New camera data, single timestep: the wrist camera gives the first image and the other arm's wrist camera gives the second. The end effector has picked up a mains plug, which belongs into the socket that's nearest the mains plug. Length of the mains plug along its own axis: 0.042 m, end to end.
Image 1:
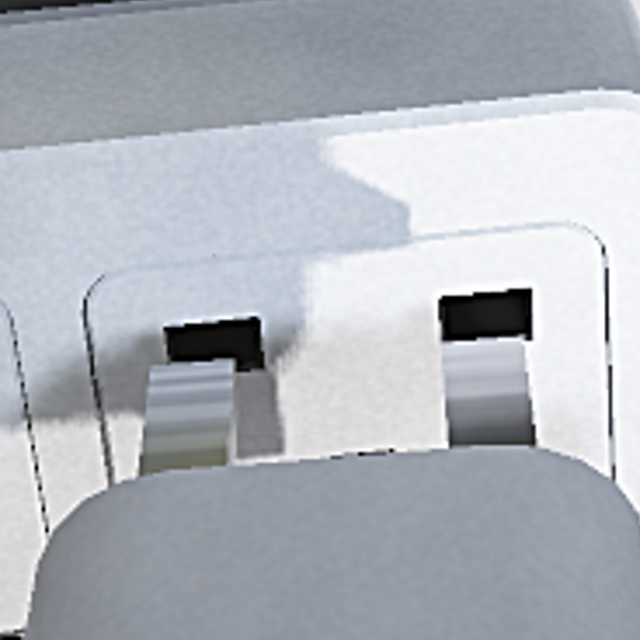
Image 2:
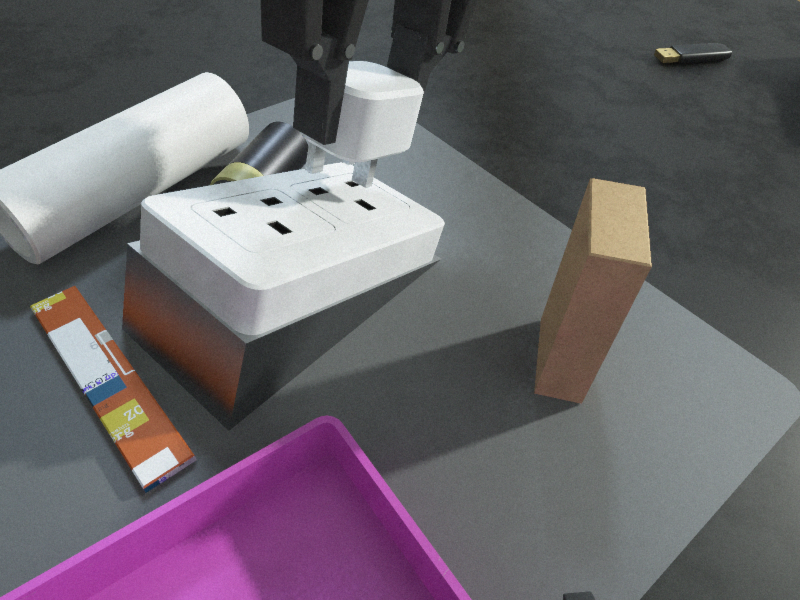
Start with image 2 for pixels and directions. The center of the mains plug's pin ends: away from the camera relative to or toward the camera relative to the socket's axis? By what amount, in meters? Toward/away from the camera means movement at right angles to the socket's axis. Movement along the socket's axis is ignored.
Away, 0.0014 m
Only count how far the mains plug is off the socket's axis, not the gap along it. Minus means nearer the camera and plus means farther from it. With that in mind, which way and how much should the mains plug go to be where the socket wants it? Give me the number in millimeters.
-1.4 mm
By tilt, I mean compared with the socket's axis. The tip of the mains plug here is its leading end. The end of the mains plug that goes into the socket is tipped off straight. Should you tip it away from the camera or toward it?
toward
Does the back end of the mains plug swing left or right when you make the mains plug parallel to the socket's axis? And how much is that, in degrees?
Right, 2°
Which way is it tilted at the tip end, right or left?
right
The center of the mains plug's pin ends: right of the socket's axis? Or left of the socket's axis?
Left
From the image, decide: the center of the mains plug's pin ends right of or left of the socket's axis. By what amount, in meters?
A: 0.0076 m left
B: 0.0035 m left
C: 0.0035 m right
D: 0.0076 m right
B
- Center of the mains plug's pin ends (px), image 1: (348, 465)
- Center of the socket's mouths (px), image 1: (359, 425)
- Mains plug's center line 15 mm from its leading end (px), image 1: (350, 625)
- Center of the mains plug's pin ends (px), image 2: (348, 176)
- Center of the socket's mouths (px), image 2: (352, 196)
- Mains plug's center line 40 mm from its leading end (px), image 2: (366, 80)
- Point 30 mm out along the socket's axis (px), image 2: (368, 129)
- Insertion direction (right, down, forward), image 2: [-0.26, 0.81, 0.53]
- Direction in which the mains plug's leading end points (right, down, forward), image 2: [-0.23, 0.80, 0.56]
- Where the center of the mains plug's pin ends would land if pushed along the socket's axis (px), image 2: (344, 193)
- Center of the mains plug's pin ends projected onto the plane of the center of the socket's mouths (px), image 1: (343, 392)
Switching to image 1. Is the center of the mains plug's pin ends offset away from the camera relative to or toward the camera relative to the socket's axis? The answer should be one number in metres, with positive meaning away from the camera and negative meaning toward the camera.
-0.0036
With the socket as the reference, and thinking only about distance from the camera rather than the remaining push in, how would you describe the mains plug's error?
Closer to the camera than the target
